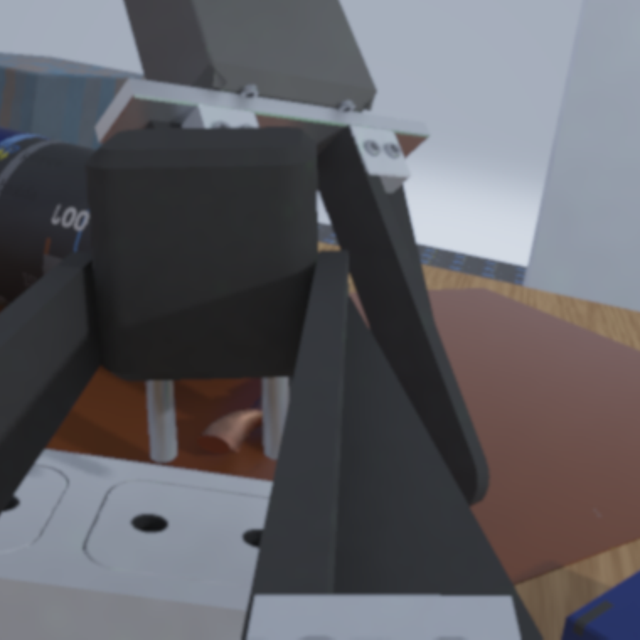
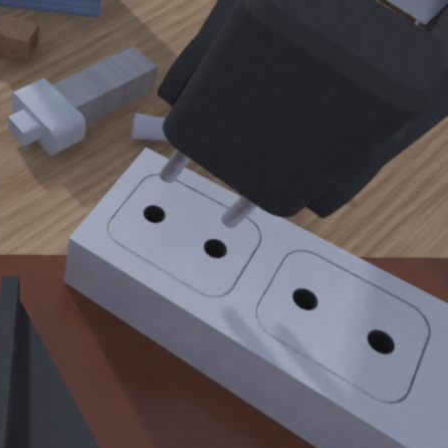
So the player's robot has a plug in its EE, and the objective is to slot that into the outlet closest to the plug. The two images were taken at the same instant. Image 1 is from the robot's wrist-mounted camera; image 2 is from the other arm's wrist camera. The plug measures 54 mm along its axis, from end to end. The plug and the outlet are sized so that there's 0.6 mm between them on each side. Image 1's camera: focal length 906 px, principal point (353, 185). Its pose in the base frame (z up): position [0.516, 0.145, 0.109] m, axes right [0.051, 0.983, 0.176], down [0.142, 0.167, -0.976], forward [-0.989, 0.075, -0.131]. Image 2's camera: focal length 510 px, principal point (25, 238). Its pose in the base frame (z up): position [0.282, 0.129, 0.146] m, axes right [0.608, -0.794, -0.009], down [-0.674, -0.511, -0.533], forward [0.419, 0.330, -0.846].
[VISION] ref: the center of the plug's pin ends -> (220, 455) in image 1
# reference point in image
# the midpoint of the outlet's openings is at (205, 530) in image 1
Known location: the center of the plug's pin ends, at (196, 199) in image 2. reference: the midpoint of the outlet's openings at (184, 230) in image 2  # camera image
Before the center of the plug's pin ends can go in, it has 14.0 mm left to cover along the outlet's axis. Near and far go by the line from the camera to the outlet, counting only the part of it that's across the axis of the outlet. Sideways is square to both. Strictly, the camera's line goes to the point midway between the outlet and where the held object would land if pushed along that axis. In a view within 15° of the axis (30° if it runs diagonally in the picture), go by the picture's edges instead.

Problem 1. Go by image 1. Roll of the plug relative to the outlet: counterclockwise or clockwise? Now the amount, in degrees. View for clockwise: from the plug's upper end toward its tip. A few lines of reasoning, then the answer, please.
Across its tip, its midline runs from (151, 457) to (289, 453)
Matched to the outlet, that would run from (151, 457) to (289, 453)
So it's rolled about 0°
Answer: 0°

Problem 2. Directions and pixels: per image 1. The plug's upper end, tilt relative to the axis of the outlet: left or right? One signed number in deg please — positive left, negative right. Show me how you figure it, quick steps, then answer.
Tip at (220, 455)
50 mm back along its center line: (206, 165)
If it were straight, that would be at (269, 165)
The difference has a component of 60.8 px left
At about 6.34 px/mm, that's 60.8 / 6.34 = 9.6 mm
Its upper end leans asin(9.6 / 50) = 11° that way, so its tip points right
Answer: 11

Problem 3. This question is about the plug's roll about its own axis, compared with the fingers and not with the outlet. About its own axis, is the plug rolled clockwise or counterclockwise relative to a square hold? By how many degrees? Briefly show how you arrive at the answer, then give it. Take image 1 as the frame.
Across its tip, its midline runs from (151, 457) to (289, 453)
Square in the fingers, that would run from (152, 455) to (289, 455)
So it's rolled about 3° counterclockwise
Answer: counterclockwise, 3°

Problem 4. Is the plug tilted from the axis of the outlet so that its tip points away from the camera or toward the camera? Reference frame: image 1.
away
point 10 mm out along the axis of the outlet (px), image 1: (214, 476)
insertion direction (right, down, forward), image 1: [-0.18, 0.98, 0.13]
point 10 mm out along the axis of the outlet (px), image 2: (193, 210)
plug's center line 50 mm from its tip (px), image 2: (335, 40)
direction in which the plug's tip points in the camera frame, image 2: [-0.19, 0.48, 0.85]
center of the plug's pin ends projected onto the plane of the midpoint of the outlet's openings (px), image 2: (183, 229)
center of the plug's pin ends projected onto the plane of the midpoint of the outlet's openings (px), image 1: (208, 532)
